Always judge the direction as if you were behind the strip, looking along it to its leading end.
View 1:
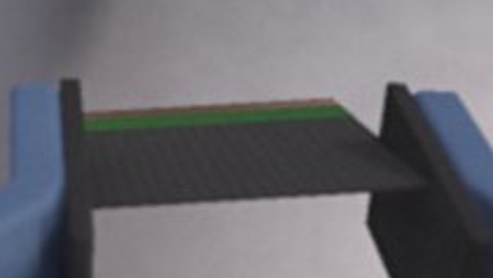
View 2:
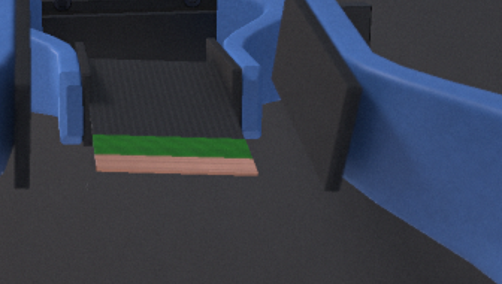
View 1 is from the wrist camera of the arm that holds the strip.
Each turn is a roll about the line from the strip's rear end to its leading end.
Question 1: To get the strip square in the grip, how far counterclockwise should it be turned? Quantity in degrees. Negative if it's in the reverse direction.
-4.1

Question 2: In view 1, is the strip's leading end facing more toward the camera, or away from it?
away
